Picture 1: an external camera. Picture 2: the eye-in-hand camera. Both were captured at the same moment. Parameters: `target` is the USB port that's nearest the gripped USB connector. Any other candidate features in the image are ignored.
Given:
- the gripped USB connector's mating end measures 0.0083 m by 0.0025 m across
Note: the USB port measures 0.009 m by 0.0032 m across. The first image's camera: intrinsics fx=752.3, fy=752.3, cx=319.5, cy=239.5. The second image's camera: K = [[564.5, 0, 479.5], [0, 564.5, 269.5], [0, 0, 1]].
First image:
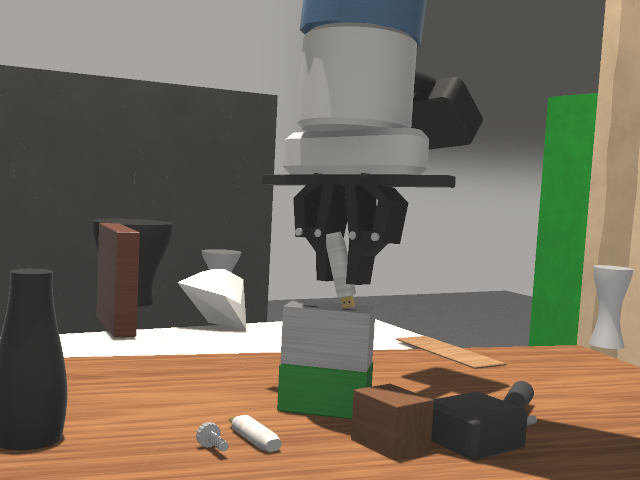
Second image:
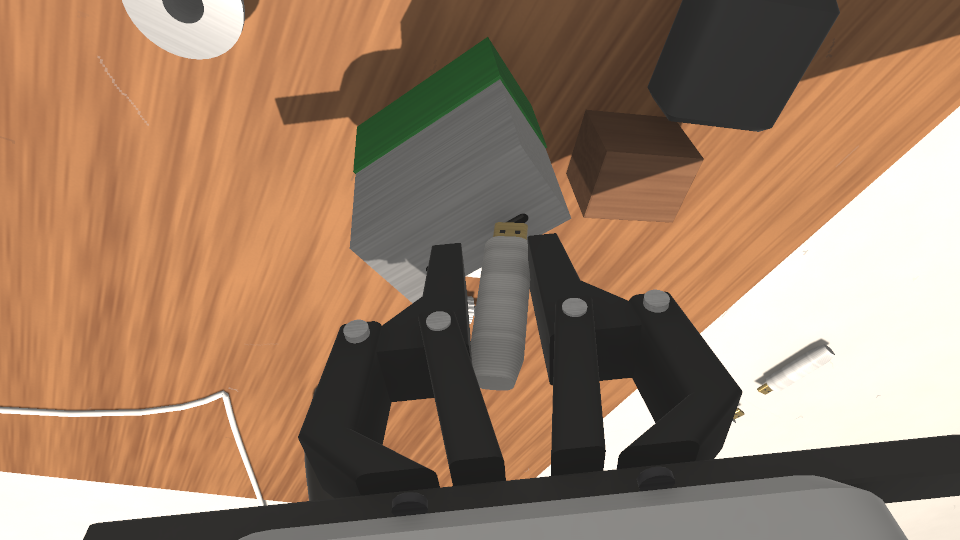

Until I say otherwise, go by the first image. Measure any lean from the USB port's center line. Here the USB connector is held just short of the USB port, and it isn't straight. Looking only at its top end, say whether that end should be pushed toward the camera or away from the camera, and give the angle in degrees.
Toward the camera, 3°
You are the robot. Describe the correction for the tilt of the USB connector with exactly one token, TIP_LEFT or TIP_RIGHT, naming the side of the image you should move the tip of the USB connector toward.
TIP_LEFT
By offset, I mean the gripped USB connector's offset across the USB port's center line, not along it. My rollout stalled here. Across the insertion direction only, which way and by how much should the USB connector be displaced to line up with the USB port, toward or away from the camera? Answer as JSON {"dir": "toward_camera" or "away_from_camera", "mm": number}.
{"dir": "toward_camera", "mm": 1}
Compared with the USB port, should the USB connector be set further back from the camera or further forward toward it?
Further forward
